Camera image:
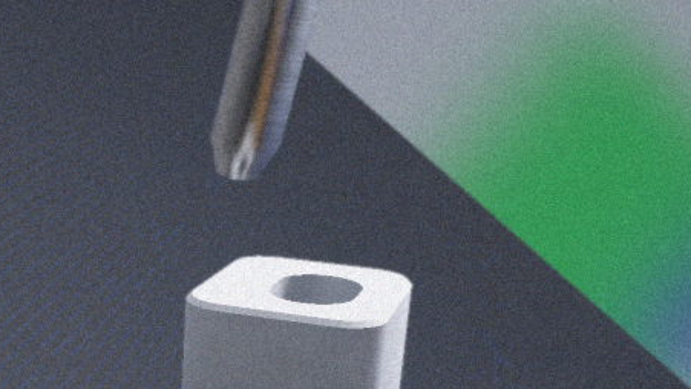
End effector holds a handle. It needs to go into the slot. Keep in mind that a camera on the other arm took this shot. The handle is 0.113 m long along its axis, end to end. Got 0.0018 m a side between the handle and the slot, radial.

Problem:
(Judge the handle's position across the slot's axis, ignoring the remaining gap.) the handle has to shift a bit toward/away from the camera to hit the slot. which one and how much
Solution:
toward, 8 mm
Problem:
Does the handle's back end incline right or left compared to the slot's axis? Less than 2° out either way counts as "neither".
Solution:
Right
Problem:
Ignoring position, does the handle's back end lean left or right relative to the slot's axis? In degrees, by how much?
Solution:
Right, 11°
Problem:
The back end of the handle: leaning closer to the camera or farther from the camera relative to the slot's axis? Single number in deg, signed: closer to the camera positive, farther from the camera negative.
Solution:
3
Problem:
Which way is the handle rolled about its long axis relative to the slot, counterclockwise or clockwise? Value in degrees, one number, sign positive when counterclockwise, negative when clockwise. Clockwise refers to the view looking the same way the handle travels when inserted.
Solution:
-15
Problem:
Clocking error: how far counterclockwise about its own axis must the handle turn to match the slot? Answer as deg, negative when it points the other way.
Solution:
15
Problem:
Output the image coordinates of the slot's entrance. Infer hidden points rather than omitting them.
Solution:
(316, 288)
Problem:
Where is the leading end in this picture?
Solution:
(236, 174)
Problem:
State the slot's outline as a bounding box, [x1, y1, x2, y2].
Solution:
[269, 274, 363, 304]
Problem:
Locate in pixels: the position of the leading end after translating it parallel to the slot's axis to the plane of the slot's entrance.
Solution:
(231, 267)
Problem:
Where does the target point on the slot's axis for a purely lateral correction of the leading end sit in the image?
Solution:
(325, 190)
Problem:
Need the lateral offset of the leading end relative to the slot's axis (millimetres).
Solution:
12 mm
